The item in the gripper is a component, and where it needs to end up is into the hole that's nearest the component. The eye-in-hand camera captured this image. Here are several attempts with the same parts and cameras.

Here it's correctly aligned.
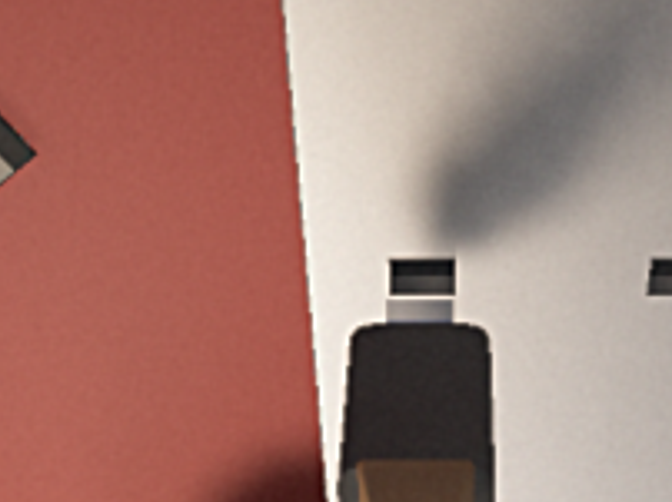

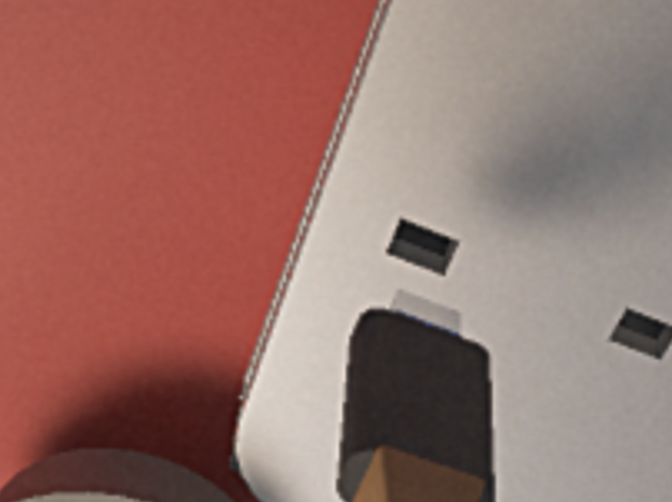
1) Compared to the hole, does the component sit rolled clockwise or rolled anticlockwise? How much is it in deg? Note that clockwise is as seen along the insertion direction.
0°
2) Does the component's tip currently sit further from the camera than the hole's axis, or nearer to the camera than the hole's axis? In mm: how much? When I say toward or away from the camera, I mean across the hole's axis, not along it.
0.0 mm
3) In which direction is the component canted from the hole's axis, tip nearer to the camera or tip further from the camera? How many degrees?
0°
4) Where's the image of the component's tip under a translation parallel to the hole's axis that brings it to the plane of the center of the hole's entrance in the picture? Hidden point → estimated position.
[422, 247]
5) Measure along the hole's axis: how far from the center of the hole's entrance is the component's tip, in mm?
18.4 mm

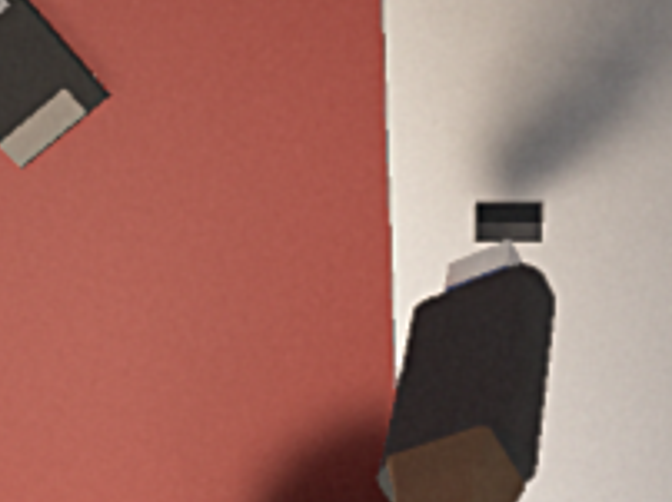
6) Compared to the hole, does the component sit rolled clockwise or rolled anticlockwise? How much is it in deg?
28° anticlockwise
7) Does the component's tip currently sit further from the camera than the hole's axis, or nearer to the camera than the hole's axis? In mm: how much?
0.2 mm further
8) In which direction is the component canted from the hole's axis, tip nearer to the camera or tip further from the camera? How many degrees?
6° nearer
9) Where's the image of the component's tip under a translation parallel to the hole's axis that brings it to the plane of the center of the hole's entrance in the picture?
[488, 224]
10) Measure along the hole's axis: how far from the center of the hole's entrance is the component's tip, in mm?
11.3 mm

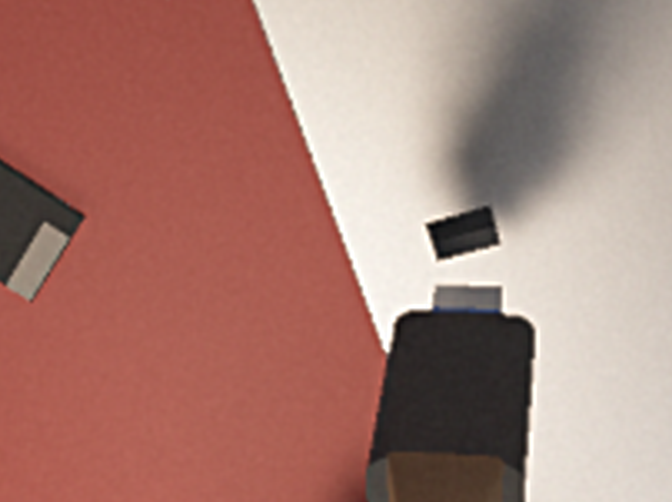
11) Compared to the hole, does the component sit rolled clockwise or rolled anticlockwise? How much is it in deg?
16° clockwise
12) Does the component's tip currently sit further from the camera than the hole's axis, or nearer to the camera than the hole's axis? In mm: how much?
4.2 mm further
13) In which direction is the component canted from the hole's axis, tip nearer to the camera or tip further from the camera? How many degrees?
2° nearer
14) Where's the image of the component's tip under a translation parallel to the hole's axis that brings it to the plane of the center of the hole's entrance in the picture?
[468, 262]
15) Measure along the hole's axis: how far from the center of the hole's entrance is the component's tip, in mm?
10.7 mm

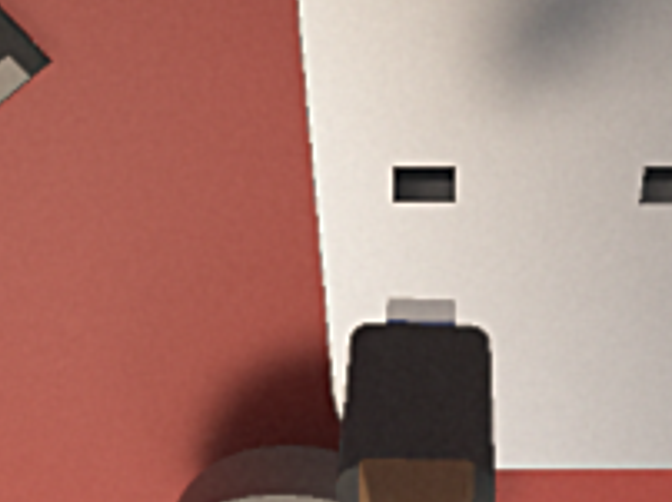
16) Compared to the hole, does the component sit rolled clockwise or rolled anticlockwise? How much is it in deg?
2° clockwise
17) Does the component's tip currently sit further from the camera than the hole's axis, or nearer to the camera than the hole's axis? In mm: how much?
1.5 mm further
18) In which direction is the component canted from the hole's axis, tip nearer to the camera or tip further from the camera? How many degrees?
6° further
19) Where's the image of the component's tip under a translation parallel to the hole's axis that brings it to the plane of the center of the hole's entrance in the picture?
[423, 193]
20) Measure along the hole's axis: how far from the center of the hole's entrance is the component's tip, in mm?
28.3 mm

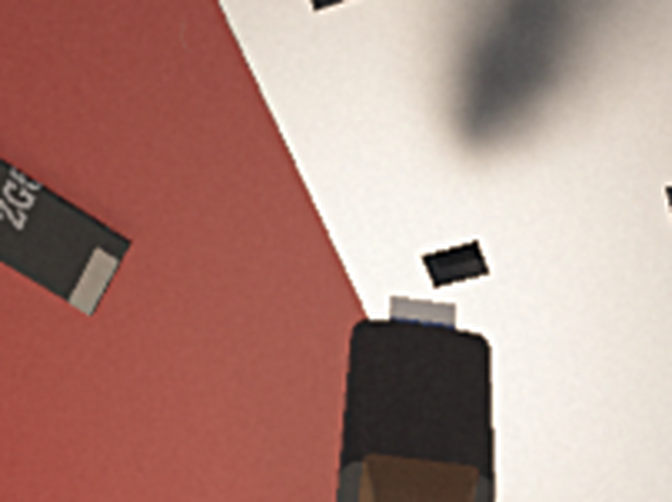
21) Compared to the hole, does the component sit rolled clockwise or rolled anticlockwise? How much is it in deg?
30° clockwise
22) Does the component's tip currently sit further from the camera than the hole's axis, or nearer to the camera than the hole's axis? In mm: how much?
3.4 mm nearer
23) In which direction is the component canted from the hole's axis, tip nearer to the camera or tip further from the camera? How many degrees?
4° further
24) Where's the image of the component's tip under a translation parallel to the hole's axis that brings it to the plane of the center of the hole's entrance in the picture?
[440, 239]
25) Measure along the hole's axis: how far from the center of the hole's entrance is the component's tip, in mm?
19.0 mm

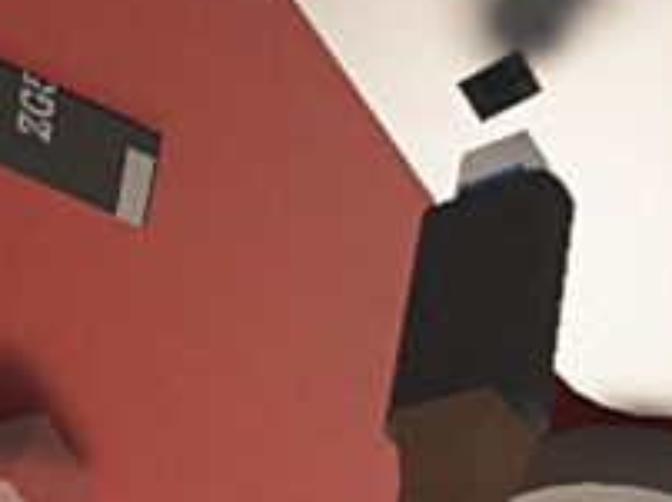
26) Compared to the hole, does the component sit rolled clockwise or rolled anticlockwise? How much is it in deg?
4° clockwise
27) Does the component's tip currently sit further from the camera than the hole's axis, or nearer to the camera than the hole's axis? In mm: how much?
1.7 mm further
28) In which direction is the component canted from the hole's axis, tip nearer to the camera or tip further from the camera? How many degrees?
10° nearer
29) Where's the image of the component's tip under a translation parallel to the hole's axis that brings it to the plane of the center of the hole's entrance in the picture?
[520, 108]
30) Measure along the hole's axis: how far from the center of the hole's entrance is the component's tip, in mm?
9.8 mm

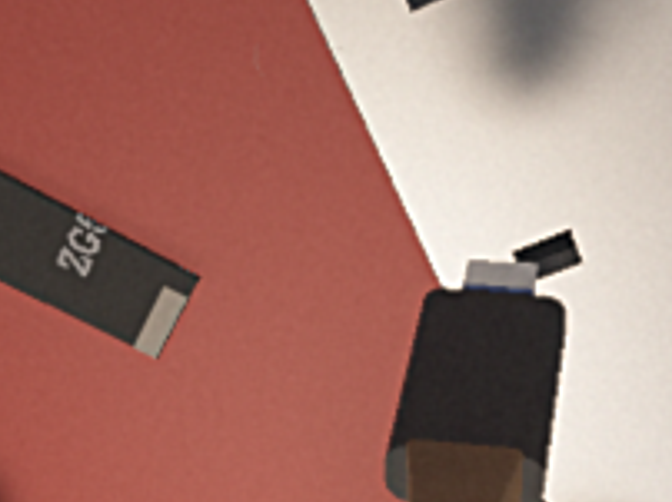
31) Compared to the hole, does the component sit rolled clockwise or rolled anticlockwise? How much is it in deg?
23° clockwise
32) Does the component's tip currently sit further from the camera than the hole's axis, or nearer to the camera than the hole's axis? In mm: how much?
9.6 mm nearer
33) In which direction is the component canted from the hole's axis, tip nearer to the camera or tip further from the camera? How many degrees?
4° nearer
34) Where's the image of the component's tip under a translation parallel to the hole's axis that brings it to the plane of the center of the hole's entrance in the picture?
[498, 200]
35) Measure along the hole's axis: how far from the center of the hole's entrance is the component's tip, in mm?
21.3 mm
